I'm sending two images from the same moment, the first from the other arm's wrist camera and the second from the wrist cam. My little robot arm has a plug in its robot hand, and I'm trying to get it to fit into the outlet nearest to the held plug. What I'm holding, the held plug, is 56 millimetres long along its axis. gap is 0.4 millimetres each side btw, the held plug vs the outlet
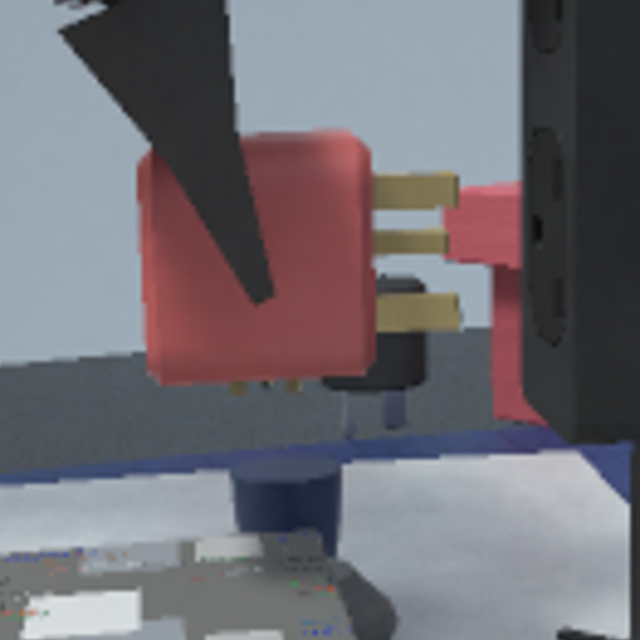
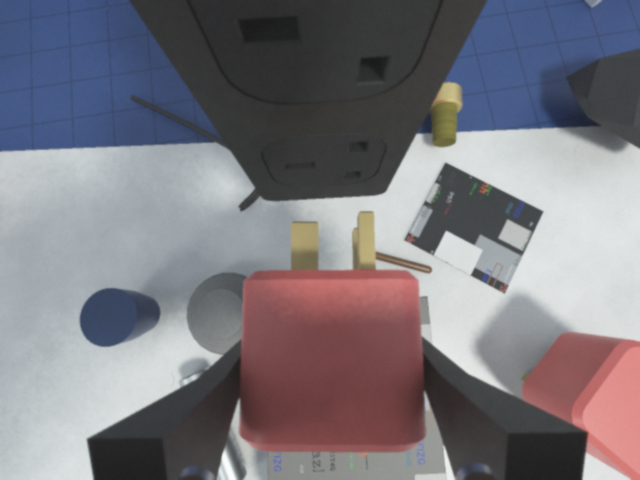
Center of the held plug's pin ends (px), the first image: (452, 244)
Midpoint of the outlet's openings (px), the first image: (546, 234)
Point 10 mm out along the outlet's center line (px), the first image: (493, 236)
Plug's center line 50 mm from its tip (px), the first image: (181, 256)
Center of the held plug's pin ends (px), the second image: (329, 222)
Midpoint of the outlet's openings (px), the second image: (324, 165)
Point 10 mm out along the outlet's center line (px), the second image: (325, 196)
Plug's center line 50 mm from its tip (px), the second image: (331, 398)
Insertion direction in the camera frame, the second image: [-0.05, -0.98, 0.17]
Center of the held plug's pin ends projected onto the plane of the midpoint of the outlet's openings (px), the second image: (326, 166)
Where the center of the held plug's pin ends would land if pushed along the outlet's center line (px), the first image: (547, 241)

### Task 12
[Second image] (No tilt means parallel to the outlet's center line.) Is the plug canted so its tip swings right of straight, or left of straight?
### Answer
Right

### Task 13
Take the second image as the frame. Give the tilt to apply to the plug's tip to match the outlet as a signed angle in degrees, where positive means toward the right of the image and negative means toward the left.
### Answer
-3°

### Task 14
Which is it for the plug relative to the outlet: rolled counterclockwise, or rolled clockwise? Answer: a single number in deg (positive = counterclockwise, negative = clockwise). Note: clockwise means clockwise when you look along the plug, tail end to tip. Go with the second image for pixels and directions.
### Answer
0

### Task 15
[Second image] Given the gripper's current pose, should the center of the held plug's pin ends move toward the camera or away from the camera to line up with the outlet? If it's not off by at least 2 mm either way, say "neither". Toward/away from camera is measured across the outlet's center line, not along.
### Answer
neither
